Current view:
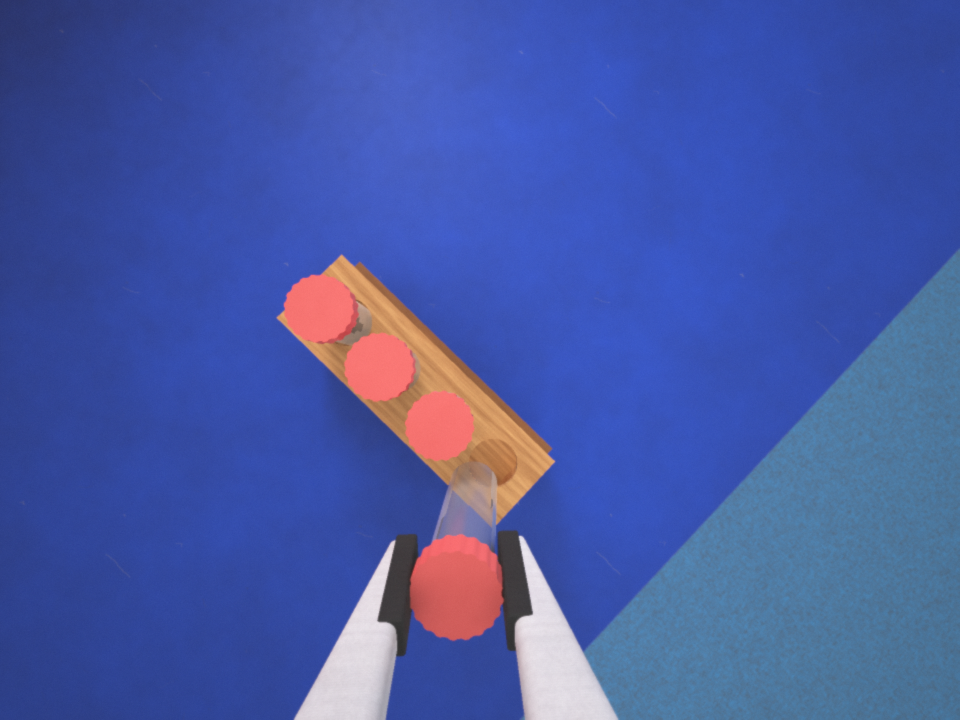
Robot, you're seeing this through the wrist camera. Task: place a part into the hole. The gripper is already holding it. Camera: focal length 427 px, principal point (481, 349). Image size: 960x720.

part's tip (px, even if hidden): (473, 483)
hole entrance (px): (493, 463)
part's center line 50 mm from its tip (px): (463, 543)
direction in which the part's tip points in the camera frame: [0.05, -0.10, 0.99]
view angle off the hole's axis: 12°
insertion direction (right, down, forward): [-0.04, 0.06, 1.00]
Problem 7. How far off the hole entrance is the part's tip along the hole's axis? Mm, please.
Hard to tell when looking along the axis: probably 0 to 21 mm. A side view would settle it.
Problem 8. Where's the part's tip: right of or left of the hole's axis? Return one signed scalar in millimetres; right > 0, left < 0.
-9.8
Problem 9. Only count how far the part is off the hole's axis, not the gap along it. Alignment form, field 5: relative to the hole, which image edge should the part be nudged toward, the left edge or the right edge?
Right edge
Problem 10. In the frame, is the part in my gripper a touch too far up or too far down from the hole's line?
down
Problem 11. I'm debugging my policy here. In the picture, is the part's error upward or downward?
Downward
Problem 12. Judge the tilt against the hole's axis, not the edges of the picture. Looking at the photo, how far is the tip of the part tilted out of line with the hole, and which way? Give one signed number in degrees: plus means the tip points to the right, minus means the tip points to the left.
5°
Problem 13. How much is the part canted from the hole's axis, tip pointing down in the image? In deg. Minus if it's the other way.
-10
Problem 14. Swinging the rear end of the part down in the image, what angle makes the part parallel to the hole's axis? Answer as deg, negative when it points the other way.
-10
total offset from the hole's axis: 11.8 mm
